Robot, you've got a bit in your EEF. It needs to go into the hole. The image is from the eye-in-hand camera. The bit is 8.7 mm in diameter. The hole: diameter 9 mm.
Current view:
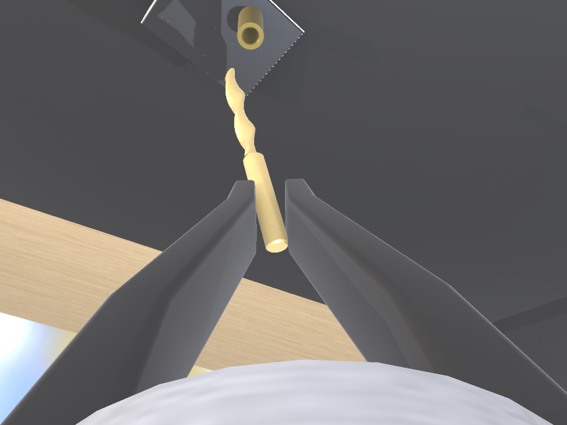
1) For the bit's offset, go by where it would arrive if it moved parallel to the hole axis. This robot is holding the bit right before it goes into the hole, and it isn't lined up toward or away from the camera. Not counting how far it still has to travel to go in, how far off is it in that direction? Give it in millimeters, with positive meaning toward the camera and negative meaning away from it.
-3.4 mm
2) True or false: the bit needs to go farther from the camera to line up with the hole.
False
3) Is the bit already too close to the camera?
No
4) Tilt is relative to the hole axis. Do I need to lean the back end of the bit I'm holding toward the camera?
Yes.
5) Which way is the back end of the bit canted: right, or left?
It's canted right.
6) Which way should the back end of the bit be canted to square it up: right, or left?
It should be canted left.
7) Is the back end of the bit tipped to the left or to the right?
right
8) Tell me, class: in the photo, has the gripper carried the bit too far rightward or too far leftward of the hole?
It has carried it too far leftward.
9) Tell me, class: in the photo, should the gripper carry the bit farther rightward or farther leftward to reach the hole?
It should carry it farther rightward.
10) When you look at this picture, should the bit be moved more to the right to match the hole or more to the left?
right
